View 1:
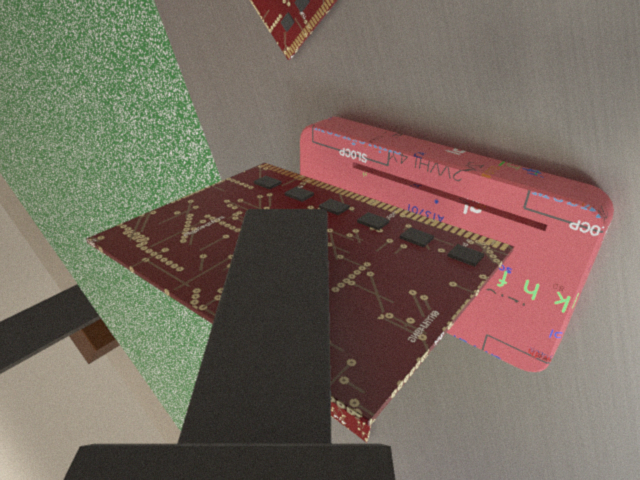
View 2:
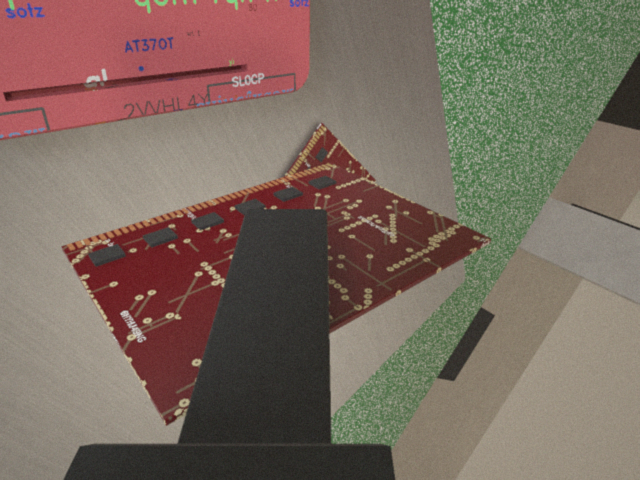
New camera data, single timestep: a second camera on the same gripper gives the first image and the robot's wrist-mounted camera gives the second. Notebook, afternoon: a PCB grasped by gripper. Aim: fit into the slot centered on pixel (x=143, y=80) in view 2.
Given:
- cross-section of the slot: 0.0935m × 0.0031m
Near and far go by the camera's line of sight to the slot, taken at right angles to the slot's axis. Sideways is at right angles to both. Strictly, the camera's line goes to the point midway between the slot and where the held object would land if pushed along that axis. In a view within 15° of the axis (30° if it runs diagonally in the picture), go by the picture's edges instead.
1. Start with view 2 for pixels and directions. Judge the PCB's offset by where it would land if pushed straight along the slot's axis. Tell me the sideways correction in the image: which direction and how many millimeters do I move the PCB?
Right, 5.3 mm

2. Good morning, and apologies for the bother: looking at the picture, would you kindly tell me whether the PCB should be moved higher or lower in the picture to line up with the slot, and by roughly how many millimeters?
Higher, by 24.2 mm

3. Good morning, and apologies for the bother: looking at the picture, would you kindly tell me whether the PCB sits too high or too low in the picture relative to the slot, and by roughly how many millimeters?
Too low, by 24.2 mm

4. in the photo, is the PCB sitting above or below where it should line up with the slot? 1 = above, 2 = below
2
